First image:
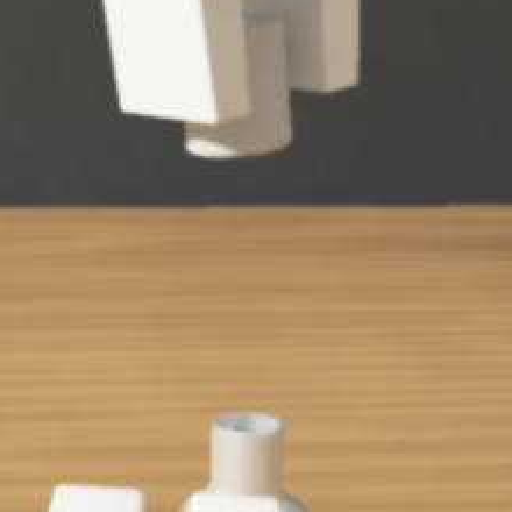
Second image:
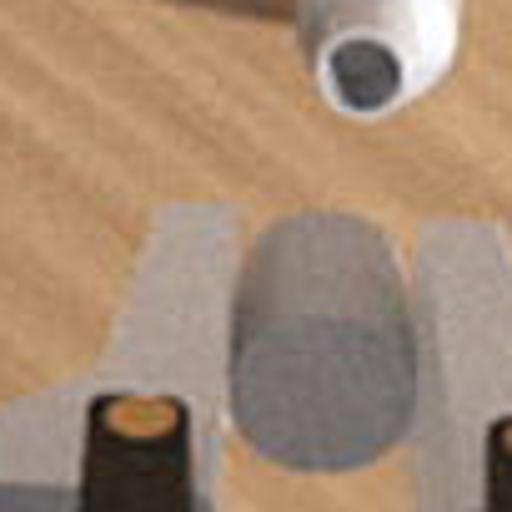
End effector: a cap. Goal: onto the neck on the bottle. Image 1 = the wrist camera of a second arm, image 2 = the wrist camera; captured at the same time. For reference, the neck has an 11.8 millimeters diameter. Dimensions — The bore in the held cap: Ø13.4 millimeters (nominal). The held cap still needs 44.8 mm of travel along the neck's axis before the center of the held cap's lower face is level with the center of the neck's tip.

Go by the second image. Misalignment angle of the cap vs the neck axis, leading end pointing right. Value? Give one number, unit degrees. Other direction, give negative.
-8
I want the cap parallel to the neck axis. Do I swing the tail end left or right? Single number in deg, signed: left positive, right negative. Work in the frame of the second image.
8
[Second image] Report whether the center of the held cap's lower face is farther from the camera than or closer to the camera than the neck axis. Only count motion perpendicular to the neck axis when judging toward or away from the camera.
Farther
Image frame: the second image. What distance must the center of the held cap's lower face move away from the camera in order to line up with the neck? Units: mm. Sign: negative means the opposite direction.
-3
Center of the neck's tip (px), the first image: [248, 423]
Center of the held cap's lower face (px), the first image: [239, 144]
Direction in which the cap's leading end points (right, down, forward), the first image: [0.09, 0.92, 0.38]
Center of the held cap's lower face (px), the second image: [321, 282]
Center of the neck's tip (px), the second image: [362, 74]
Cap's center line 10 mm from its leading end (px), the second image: [322, 340]
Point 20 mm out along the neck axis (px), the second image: [344, 144]
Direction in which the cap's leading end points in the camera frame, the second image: [-0.01, -0.44, 0.90]
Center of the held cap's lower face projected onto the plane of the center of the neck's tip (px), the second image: [367, 98]
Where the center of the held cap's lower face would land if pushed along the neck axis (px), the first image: [232, 420]
